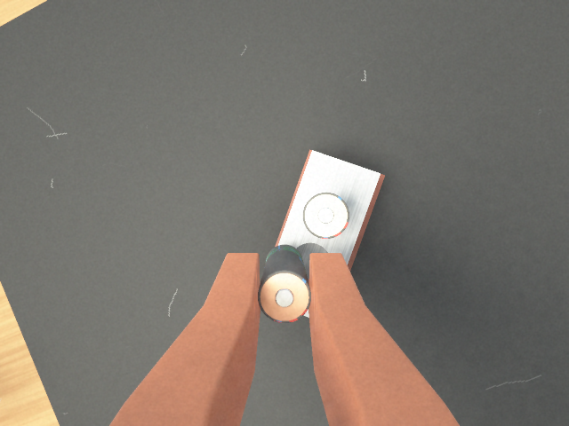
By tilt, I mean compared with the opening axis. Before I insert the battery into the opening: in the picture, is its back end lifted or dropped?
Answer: Dropped
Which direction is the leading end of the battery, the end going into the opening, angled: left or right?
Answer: left
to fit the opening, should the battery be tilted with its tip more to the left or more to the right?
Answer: right
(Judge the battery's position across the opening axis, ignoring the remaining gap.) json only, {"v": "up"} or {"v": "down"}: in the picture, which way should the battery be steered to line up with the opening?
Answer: {"v": "down"}
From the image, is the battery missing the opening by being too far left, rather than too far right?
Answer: Yes
